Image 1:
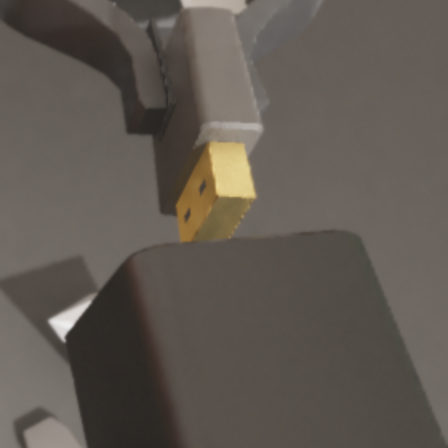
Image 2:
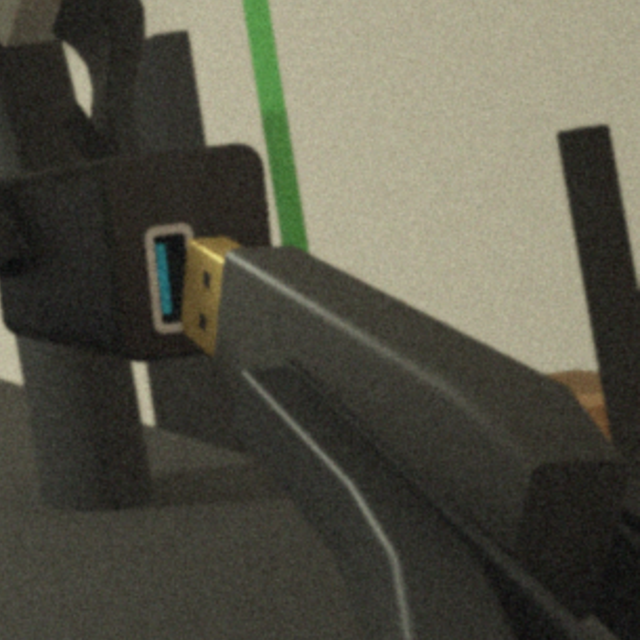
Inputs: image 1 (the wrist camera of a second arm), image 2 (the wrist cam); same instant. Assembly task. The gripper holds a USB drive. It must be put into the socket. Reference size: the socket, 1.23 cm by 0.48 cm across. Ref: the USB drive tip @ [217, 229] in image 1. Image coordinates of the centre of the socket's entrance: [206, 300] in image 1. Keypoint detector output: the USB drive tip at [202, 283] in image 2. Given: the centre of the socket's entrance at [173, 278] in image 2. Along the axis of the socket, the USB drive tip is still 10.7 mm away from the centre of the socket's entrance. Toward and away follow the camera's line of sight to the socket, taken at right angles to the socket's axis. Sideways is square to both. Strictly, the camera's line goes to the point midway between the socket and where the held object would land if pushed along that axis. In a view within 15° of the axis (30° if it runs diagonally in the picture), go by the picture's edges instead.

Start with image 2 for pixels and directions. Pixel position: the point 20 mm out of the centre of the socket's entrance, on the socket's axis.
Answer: [292, 285]
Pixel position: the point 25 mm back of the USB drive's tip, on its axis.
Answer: [322, 371]
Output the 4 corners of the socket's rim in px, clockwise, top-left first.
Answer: [152, 235], [184, 231], [193, 320], [162, 325]
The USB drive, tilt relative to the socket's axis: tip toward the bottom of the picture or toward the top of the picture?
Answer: up
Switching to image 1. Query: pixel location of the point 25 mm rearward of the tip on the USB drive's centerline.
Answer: [199, 125]
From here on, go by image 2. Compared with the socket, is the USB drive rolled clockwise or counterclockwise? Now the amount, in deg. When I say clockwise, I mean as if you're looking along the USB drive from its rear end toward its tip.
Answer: 1.8 deg clockwise
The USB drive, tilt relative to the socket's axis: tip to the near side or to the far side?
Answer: far side
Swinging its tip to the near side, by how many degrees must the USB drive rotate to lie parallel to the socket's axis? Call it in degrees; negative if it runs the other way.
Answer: 12.4
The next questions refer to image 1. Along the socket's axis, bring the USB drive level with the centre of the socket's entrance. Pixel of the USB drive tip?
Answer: [238, 297]
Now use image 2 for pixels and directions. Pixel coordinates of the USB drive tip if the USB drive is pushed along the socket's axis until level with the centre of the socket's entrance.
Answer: [146, 280]
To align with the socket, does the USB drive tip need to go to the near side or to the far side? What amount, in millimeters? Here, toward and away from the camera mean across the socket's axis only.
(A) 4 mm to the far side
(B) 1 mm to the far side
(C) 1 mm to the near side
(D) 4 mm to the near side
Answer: A
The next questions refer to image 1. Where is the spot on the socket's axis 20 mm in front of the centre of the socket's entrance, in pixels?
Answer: [169, 179]
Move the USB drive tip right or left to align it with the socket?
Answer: left
